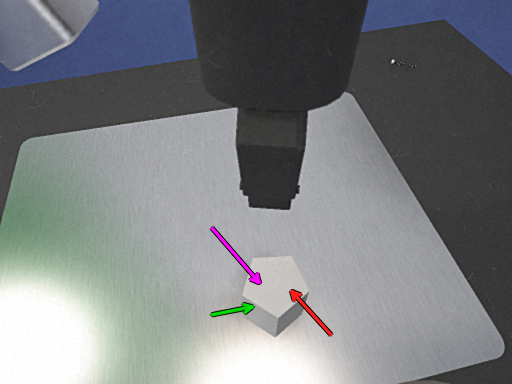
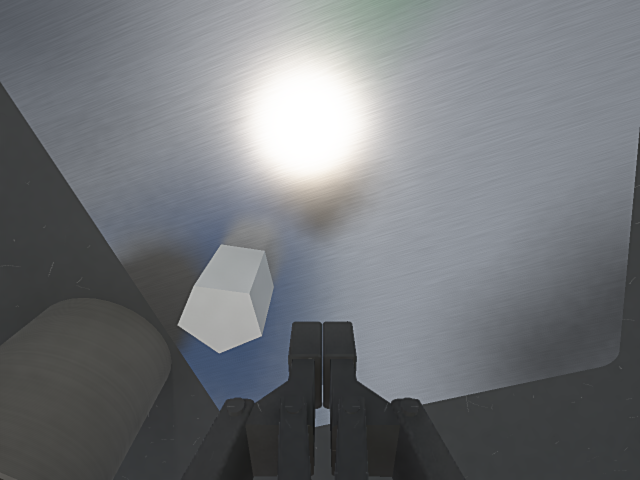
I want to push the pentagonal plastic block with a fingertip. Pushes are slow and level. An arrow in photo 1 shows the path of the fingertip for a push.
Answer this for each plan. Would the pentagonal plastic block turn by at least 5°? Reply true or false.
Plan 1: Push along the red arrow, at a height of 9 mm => true
